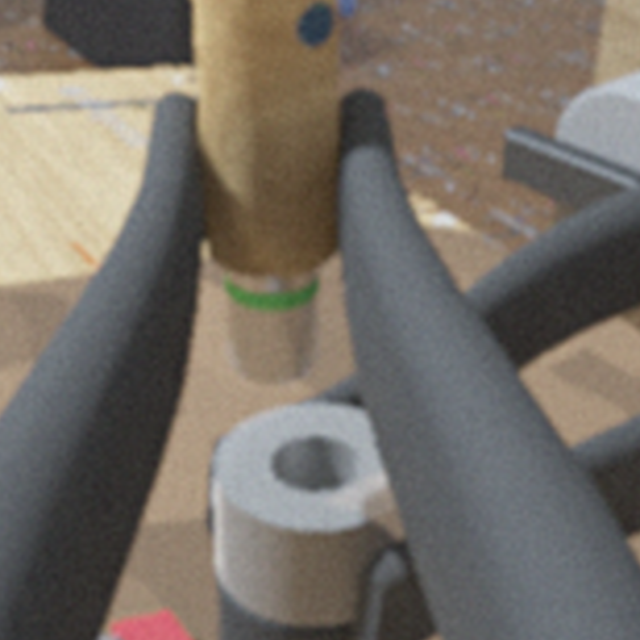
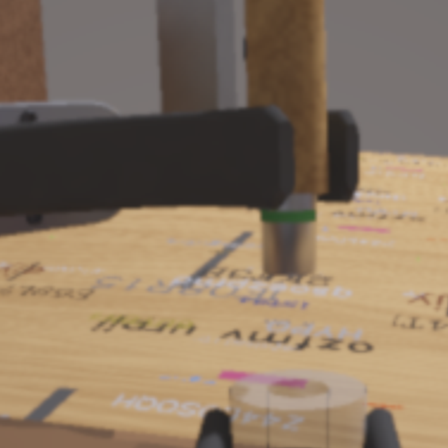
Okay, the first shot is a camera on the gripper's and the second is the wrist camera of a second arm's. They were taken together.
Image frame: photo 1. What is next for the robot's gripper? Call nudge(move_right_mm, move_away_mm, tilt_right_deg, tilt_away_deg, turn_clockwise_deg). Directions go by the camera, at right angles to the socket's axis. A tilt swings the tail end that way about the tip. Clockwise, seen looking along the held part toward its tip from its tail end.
nudge(4.4, 5.7, 0, 0, 0)
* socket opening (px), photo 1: (315, 463)
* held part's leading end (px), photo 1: (273, 359)
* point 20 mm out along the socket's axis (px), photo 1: (318, 305)
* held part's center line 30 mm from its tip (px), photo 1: (268, 73)
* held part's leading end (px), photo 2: (289, 272)
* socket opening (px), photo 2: (297, 388)
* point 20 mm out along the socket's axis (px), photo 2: (296, 262)
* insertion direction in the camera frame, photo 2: [0.03, 0.94, 0.33]
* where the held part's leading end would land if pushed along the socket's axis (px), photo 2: (290, 375)
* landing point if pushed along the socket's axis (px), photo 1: (273, 497)
